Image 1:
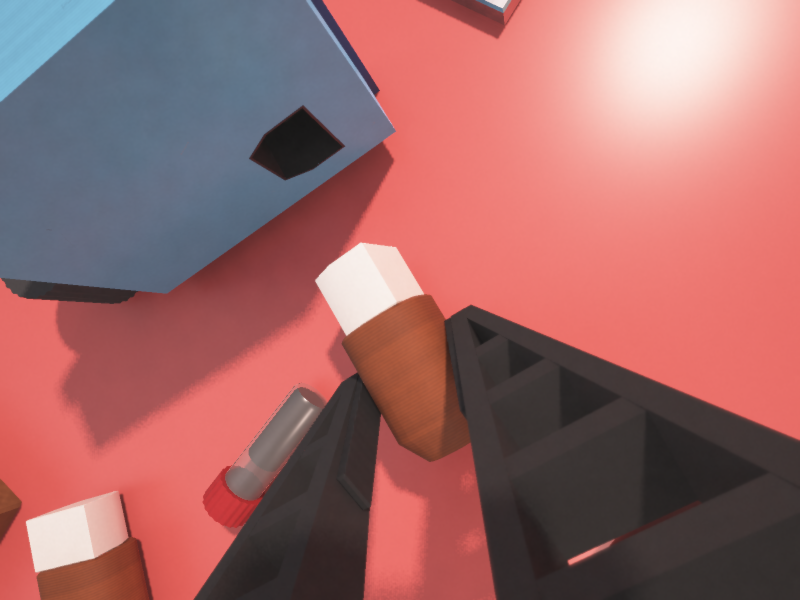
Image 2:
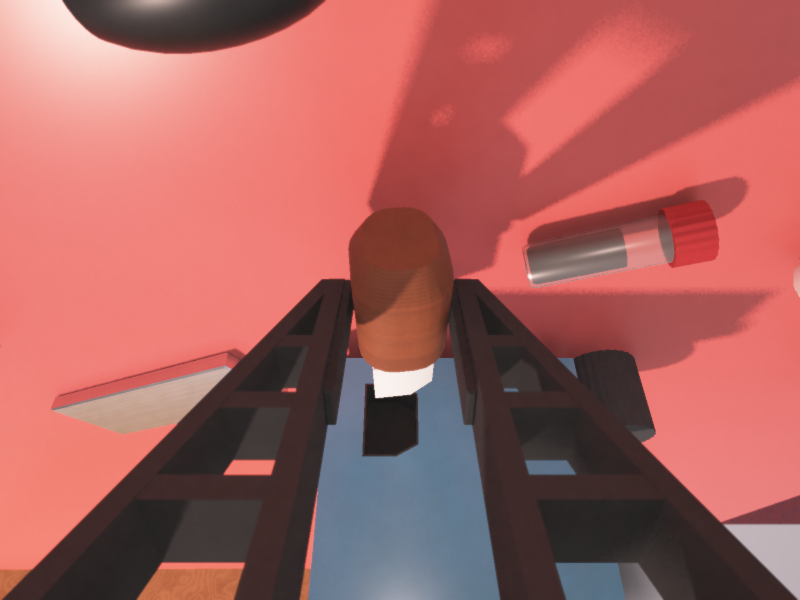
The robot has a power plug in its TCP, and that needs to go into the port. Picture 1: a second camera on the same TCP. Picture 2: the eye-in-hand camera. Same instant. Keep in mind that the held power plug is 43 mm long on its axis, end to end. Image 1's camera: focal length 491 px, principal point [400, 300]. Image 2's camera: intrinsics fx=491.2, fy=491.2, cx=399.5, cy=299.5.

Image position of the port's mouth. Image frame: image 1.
[296, 149]

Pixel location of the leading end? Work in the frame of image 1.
[354, 262]

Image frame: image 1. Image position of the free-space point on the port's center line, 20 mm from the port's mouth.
[341, 227]

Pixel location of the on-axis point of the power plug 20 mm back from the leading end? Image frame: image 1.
[401, 343]

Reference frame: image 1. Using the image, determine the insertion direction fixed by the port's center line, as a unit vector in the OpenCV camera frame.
[-0.49, -0.85, 0.18]

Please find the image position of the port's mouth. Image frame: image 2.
[390, 418]

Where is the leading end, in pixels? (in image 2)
[399, 359]

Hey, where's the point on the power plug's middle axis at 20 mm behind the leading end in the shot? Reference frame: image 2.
[399, 312]

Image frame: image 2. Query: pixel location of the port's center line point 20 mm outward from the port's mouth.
[389, 390]

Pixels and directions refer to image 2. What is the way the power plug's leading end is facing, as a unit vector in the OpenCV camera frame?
[0.00, 0.60, 0.80]

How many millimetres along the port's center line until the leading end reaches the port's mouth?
25.9 mm

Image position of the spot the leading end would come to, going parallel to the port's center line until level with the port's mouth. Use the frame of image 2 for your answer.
[400, 399]

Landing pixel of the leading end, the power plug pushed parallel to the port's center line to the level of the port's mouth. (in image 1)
[299, 165]

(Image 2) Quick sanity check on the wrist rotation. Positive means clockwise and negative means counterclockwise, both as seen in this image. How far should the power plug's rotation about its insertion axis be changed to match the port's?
7°

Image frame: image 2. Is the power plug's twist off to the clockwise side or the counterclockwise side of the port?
counterclockwise

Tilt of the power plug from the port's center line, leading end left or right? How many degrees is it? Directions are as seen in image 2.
0 degrees

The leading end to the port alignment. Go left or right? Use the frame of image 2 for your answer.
Left

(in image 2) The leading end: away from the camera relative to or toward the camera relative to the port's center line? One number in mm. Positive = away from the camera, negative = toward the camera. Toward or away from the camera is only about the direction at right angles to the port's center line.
5.7

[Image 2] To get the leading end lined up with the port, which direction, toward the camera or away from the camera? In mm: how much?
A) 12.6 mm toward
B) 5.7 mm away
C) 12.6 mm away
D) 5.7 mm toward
D

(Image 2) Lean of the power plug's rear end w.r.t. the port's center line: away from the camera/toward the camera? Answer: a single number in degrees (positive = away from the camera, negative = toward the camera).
4

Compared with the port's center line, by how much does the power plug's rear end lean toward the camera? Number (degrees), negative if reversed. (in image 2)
-4
